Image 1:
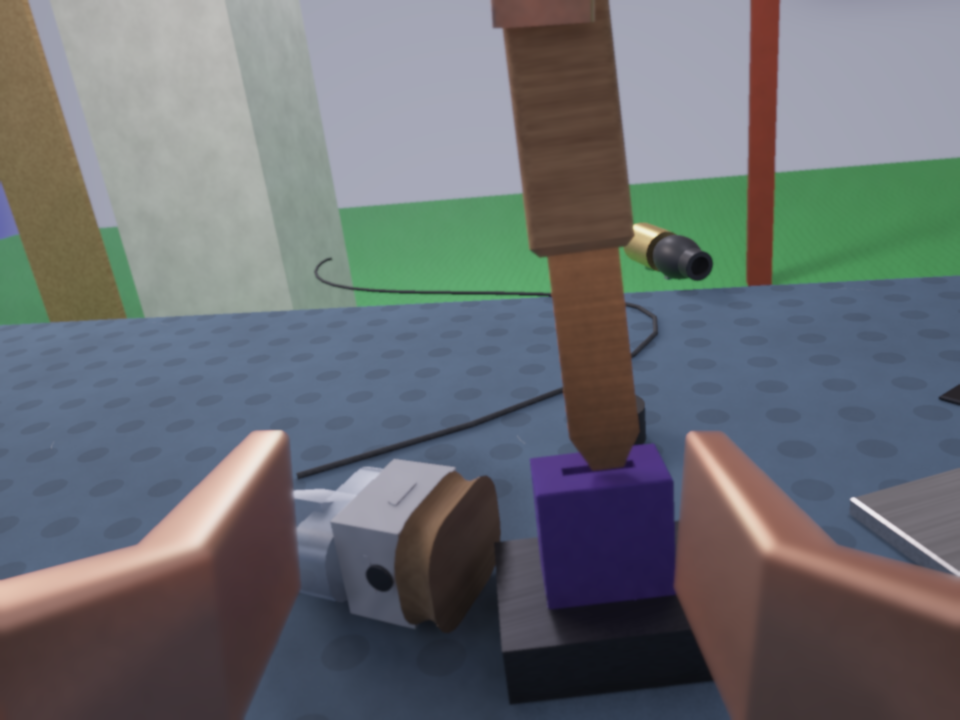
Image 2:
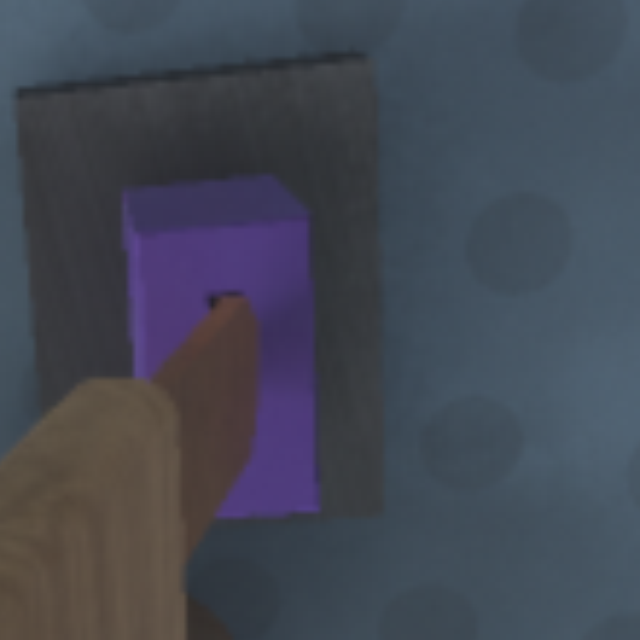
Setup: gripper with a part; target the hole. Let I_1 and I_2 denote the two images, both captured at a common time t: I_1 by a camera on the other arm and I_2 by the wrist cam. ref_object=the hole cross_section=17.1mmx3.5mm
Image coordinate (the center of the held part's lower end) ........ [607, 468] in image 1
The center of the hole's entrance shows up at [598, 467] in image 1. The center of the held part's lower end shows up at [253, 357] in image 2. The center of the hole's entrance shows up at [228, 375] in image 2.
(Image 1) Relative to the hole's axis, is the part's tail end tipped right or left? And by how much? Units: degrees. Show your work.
Tip at [607, 468]
50 mm back along its center line: [582, 251]
If it were straight, that would be at [594, 257]
The difference has a component of 11.9 px left
At about 4.7 px/mm, that's 11.9 / 4.7 = 2.5 mm
Its tail end leans asin(2.5 / 50) = 3° that way, so its tip points right
So: Left, 3°
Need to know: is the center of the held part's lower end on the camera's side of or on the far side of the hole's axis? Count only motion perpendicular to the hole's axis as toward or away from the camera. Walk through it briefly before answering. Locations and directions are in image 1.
Image 1: tip at [607, 468], hole at [598, 467]
Image 2: tip at [253, 357], hole at [228, 375]
Let g be the gap along the axis, d the offset away from image 1's camera, and s the offset to the right in image 1
s ≈ 2.2 mm
In image 1 it looks -0.2 mm out along the axis: 0.86 g + 0.52 d = -0.2
In image 2 it looks 2.8 mm across the axis (right is positive): -0.9 d + 0.44 s = 2.8
Solving: g = 1.0 mm, d = -2.0 mm
So: Camera's side
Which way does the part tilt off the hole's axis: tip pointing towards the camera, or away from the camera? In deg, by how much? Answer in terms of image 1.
Towards, 16°
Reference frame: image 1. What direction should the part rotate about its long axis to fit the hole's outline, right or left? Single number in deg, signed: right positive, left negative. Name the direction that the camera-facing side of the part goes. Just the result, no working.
1
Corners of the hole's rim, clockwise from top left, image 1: [560, 468], [632, 459], [636, 467], [562, 476]
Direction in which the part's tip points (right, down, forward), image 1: [0.13, 0.99, 0.09]
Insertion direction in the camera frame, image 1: [0.11, 0.92, 0.37]
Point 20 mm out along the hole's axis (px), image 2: [249, 426]
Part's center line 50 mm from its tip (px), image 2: [131, 521]
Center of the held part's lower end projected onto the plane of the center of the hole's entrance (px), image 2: [252, 355]
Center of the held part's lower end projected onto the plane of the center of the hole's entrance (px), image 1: [608, 472]
